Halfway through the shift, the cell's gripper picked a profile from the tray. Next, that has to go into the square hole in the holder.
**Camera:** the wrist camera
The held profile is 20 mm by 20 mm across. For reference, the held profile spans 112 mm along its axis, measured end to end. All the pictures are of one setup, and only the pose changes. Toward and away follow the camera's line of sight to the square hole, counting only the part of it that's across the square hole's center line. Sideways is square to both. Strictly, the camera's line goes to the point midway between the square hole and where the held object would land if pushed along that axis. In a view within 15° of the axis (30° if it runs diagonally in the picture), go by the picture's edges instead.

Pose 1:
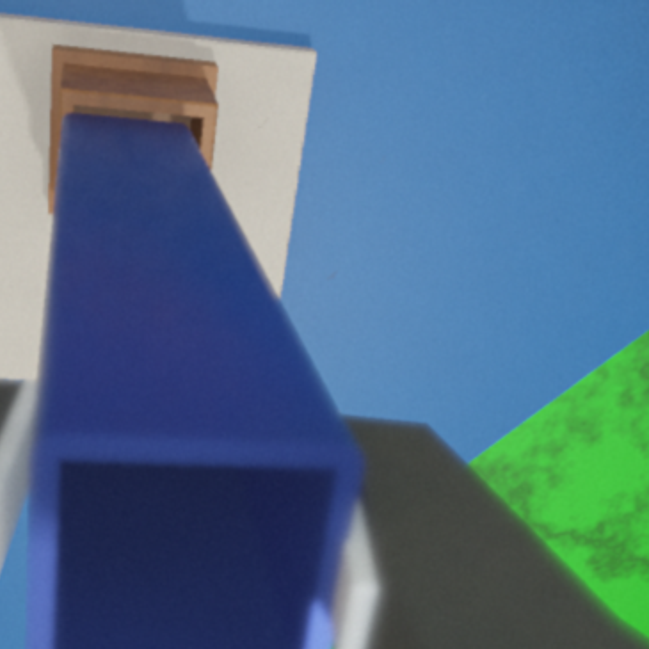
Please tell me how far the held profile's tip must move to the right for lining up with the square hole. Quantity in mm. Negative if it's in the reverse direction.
2

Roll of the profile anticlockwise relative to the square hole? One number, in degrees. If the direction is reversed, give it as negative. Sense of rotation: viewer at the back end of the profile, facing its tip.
0

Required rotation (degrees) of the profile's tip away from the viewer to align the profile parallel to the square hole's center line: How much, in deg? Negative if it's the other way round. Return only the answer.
-4

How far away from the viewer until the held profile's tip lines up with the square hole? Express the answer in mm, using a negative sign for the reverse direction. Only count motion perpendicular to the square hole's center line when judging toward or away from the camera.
0

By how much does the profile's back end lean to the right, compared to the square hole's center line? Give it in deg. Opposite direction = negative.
1
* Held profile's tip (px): [123, 181]

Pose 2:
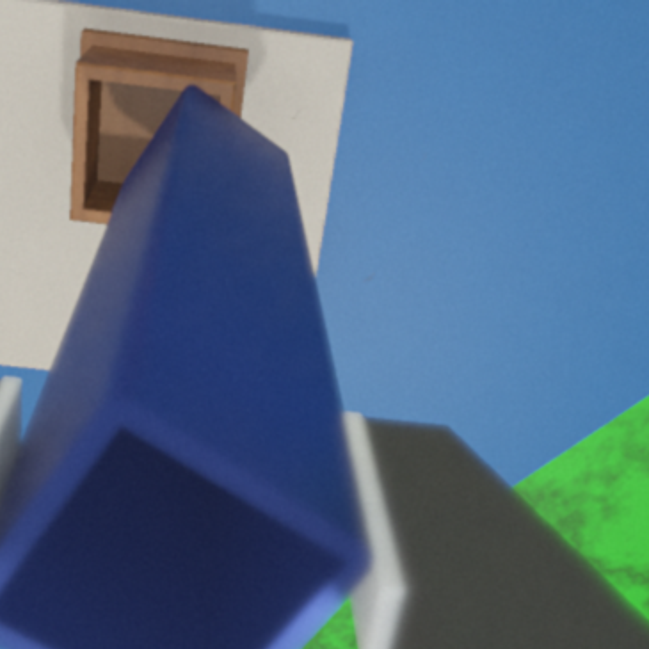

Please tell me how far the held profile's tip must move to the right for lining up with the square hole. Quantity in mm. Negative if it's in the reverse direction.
-9

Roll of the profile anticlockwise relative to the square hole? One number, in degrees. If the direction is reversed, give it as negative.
-29

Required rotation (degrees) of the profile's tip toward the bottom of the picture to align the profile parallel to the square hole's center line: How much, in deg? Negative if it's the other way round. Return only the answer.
0

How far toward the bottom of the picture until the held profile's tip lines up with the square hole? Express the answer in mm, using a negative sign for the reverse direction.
-3

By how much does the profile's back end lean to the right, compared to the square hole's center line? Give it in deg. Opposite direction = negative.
0
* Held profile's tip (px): [206, 171]

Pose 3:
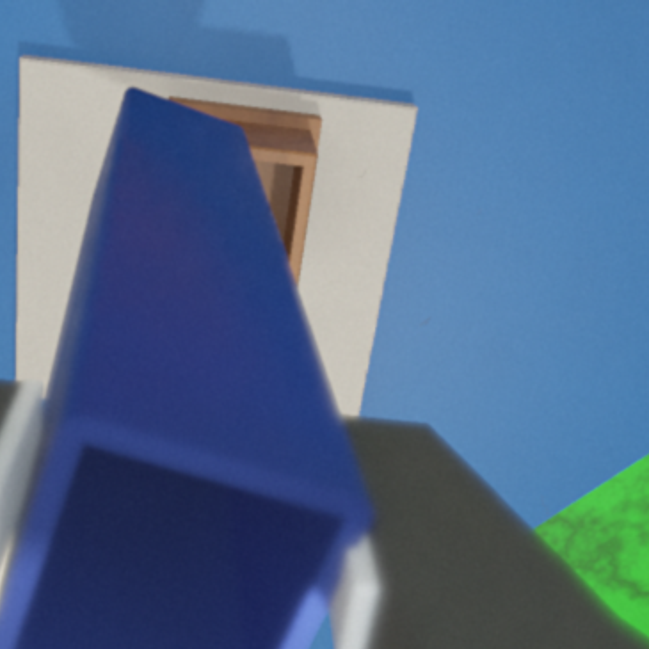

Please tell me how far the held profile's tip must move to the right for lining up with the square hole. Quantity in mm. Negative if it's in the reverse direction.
11

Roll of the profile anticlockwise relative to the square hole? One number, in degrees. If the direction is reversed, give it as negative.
-14

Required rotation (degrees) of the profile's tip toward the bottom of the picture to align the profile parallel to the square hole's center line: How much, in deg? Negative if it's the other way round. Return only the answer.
0

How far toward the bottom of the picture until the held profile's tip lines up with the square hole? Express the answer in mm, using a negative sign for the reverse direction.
11

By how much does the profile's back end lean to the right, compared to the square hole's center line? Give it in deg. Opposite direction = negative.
4
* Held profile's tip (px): [167, 167]

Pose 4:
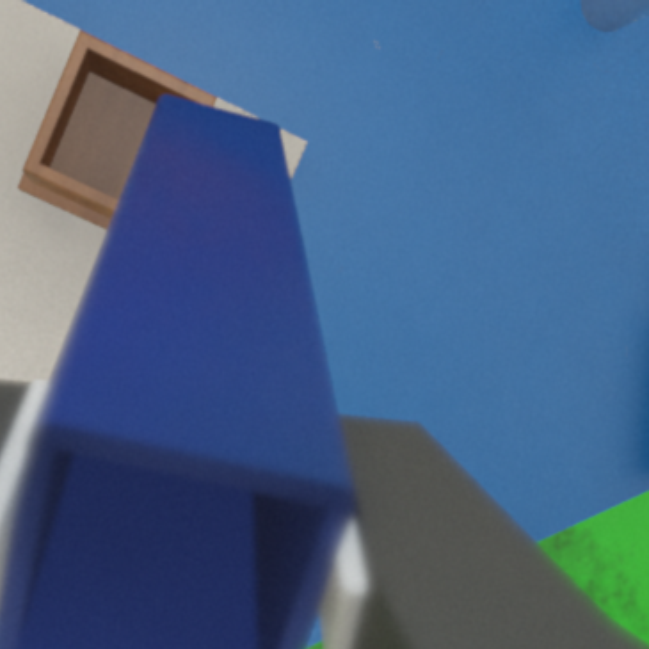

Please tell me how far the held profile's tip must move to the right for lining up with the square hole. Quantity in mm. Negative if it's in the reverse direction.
-14

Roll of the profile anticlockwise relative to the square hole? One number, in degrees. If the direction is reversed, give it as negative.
11

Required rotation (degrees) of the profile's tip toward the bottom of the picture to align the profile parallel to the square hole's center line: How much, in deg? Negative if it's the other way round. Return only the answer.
19

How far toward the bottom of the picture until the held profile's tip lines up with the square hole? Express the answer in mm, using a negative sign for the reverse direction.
-7

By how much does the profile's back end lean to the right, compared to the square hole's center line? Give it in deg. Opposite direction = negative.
-7
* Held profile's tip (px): [206, 171]

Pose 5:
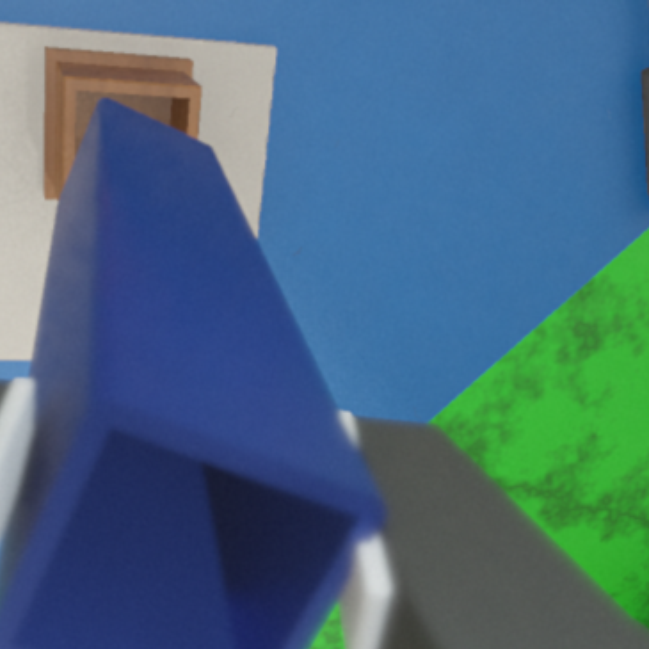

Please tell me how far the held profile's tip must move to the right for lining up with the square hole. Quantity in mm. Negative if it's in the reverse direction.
2

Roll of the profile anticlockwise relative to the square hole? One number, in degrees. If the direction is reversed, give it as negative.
-20

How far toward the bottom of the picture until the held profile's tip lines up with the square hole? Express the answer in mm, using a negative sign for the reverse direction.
1

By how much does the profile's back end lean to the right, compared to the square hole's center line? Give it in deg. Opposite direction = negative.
-6
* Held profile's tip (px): [135, 180]

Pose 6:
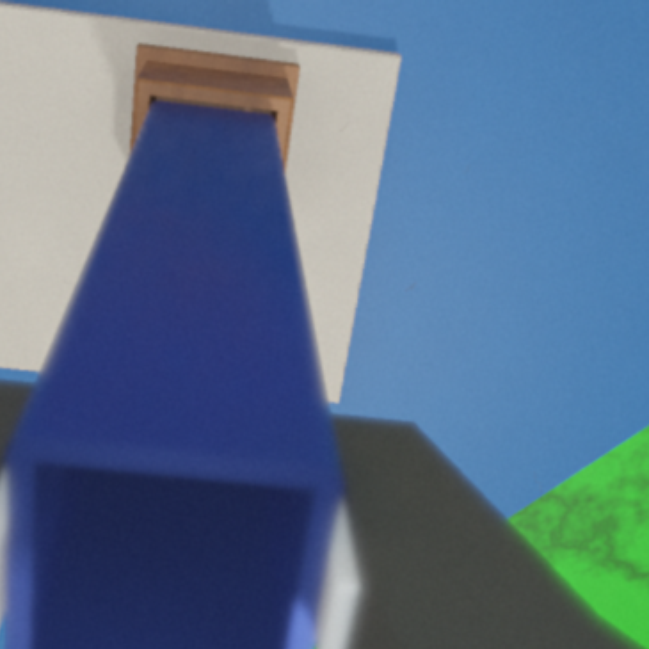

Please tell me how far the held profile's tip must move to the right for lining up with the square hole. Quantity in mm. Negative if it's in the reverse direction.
0

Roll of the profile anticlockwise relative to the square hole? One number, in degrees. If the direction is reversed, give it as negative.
0

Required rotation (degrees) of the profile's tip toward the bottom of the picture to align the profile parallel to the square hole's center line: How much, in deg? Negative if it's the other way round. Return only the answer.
0

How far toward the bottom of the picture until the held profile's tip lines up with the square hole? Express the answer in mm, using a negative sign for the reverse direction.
0

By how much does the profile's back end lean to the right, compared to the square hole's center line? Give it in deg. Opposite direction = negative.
0
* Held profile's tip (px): [207, 171]

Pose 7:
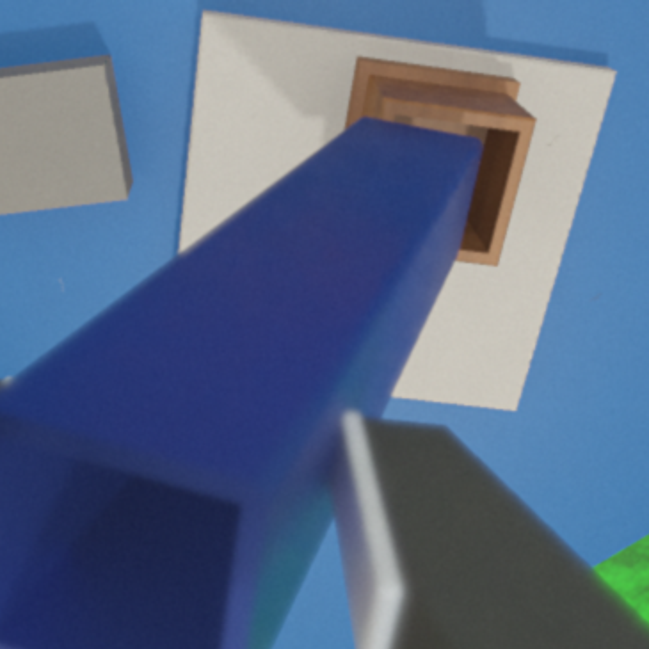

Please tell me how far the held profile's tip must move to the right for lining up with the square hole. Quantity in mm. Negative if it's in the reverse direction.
5

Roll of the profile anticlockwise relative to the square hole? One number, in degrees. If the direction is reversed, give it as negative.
1

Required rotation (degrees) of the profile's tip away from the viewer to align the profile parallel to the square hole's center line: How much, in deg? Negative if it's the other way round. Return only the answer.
-13

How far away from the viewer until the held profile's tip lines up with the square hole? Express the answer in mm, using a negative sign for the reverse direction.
5

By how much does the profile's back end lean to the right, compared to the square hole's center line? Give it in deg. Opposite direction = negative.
-14
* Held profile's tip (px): [407, 191]

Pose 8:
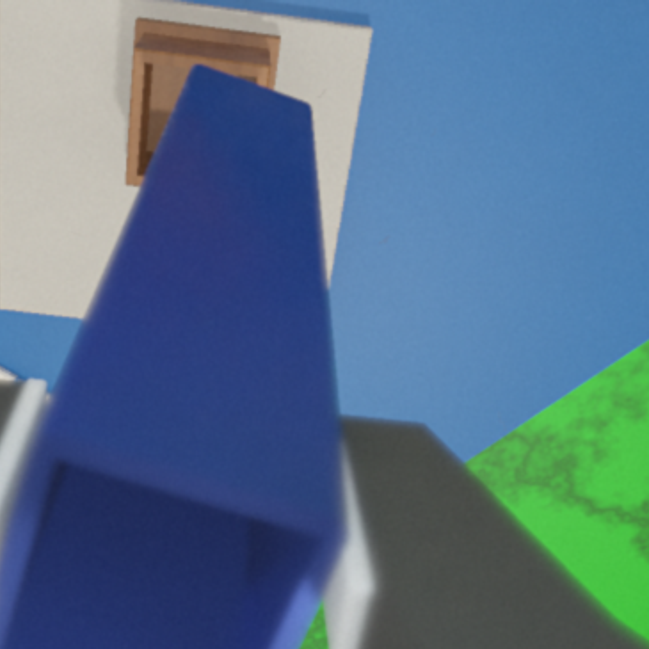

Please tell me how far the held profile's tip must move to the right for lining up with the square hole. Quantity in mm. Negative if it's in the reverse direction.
-8

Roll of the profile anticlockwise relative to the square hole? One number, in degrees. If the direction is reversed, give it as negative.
-12

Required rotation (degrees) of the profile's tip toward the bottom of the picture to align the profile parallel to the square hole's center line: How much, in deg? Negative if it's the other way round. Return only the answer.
2

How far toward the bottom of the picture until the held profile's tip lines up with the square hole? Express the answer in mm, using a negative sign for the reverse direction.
3

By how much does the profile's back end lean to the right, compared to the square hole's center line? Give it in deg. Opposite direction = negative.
-2
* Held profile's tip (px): [234, 144]
